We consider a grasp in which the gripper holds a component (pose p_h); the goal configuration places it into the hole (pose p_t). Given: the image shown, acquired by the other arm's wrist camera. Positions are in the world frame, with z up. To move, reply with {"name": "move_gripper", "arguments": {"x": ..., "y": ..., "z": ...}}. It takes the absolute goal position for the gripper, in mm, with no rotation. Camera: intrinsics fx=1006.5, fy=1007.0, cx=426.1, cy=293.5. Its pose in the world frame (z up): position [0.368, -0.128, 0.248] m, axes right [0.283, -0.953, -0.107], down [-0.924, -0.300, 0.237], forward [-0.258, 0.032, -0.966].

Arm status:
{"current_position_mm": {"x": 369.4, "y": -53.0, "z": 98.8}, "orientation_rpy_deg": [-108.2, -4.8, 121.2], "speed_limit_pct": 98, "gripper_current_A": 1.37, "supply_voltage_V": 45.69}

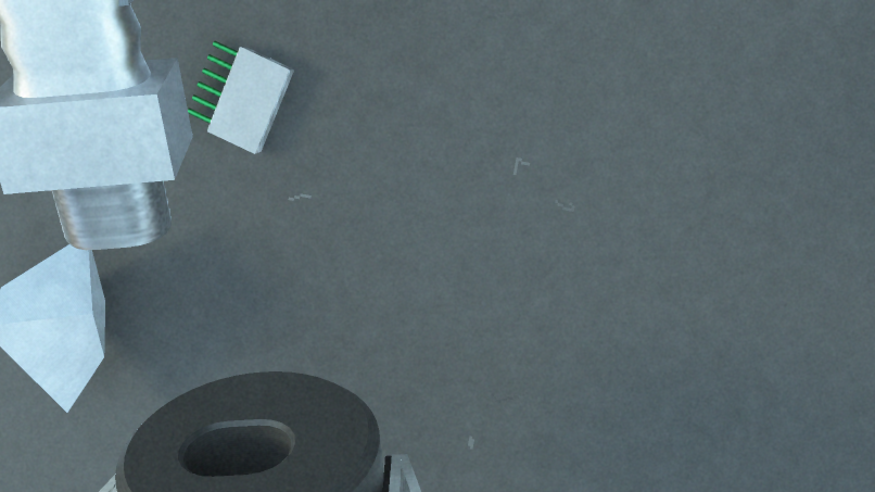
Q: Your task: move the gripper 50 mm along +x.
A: {"name": "move_gripper", "arguments": {"x": 419.4, "y": -53.0, "z": 98.8}}

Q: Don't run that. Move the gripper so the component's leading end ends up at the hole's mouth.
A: {"name": "move_gripper", "arguments": {"x": 332.3, "y": -80.1, "z": 87.7}}
